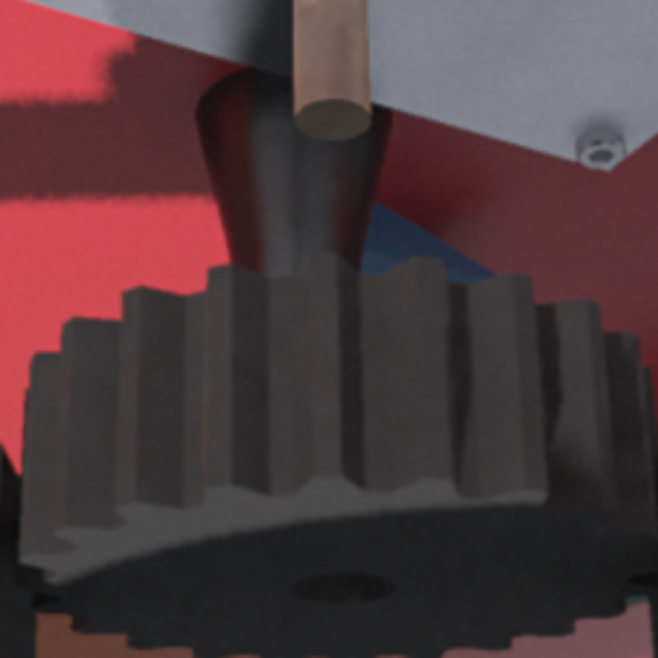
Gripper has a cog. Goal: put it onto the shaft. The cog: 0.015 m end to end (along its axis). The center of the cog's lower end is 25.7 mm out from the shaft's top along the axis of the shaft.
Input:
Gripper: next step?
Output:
It's lined up and straight, so push it straight on.
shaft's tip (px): [333, 120]
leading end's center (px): [339, 399]
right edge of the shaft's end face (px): [371, 119]
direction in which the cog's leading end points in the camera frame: [-0.02, -0.93, 0.36]
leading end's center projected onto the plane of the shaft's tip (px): [333, 119]
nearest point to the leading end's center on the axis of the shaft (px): [339, 400]
